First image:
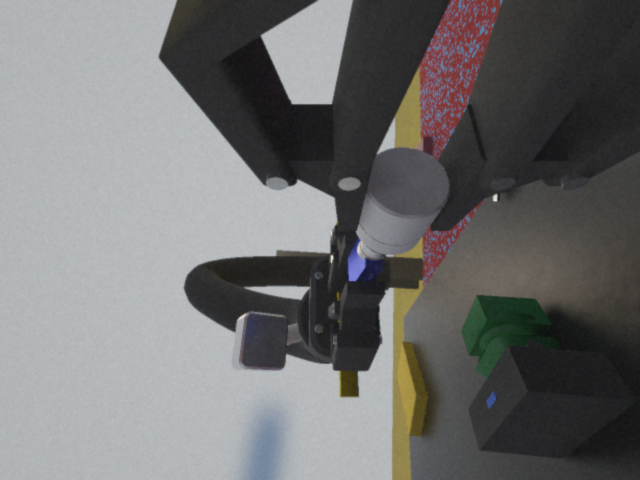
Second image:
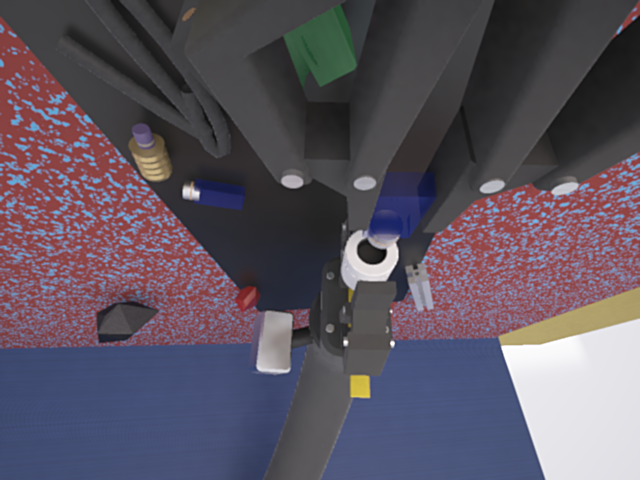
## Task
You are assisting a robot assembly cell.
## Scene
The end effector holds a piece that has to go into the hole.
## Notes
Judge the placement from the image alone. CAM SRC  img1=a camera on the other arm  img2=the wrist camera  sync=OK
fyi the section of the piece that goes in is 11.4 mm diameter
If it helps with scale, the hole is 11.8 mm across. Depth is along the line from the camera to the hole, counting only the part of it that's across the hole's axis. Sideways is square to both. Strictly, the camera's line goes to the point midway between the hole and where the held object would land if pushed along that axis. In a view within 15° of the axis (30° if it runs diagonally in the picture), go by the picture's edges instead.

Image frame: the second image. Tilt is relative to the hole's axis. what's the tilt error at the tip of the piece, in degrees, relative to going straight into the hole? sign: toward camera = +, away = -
-7°
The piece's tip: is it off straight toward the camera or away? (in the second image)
Away, by 7°.
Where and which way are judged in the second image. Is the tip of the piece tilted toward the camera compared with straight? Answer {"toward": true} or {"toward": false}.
{"toward": false}
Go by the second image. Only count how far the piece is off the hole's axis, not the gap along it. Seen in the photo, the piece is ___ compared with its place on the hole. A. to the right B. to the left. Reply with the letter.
A
